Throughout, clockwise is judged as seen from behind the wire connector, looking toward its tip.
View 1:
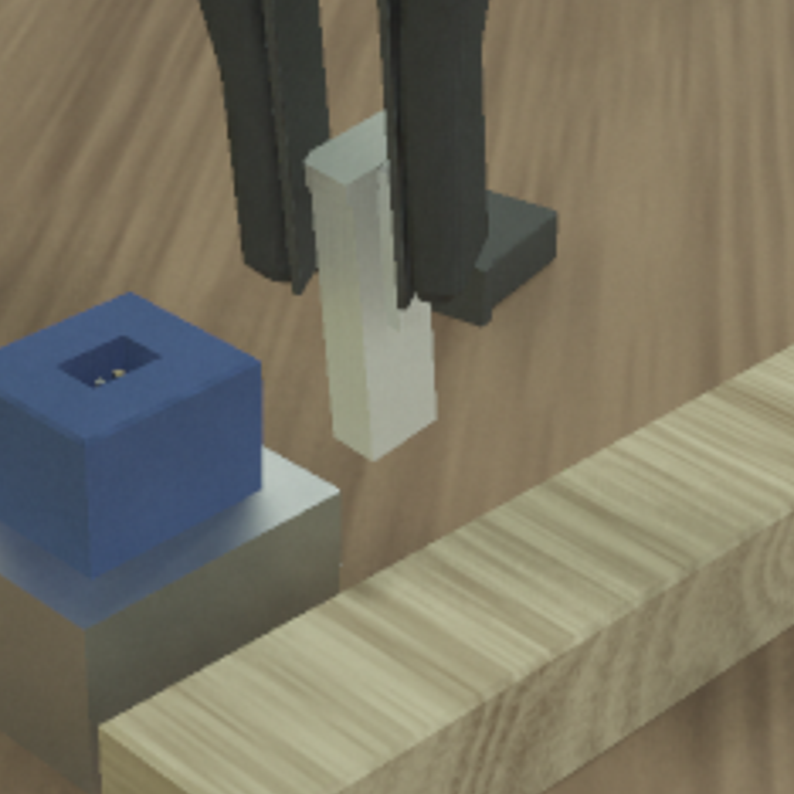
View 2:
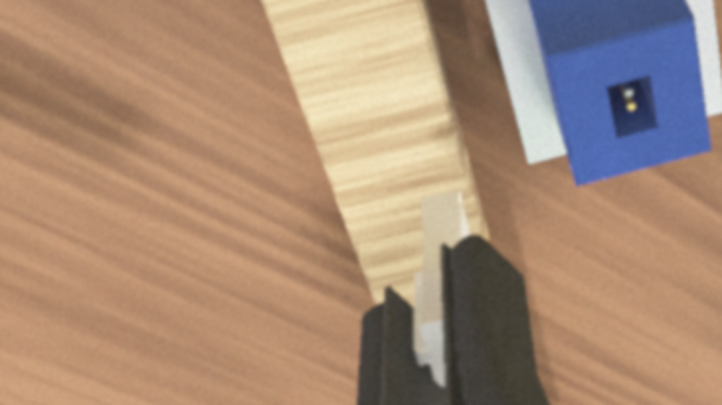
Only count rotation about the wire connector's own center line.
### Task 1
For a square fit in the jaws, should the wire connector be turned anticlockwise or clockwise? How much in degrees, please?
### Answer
Anticlockwise, 29°

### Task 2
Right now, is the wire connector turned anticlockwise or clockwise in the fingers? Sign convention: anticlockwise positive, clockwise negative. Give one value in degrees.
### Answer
-29

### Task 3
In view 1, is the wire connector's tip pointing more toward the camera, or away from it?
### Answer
Away
